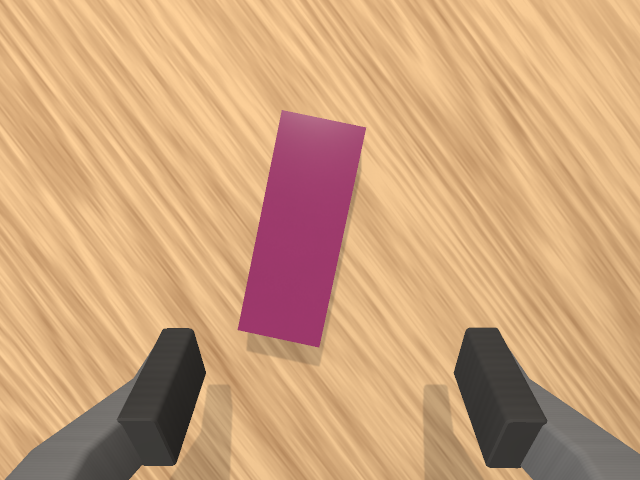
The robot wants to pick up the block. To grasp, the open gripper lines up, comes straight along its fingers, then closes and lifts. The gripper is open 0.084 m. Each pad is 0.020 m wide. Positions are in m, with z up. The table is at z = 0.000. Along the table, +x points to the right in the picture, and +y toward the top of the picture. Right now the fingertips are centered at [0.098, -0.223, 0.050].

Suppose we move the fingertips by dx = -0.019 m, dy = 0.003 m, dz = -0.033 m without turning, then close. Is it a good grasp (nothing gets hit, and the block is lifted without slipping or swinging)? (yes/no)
yes
